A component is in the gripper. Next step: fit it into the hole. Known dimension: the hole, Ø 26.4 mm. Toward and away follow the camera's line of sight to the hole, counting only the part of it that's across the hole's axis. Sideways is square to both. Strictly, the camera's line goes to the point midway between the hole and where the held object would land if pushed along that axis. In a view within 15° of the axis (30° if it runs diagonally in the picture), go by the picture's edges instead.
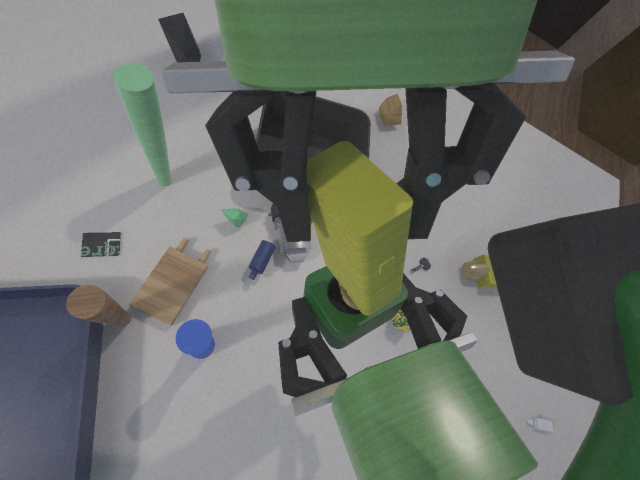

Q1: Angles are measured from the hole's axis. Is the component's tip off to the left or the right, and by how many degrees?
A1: The right, 11°
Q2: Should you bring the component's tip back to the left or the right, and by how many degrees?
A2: The left, 11°
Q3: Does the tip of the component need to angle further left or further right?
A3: Further left
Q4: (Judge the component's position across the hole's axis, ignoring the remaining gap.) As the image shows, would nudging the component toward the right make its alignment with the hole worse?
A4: Yes
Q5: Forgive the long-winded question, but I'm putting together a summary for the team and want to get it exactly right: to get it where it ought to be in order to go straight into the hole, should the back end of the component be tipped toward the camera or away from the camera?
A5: Away
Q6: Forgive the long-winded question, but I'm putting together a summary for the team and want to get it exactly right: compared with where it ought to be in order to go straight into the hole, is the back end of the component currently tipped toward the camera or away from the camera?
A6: Toward
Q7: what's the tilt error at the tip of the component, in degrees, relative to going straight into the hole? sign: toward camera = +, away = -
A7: -10°
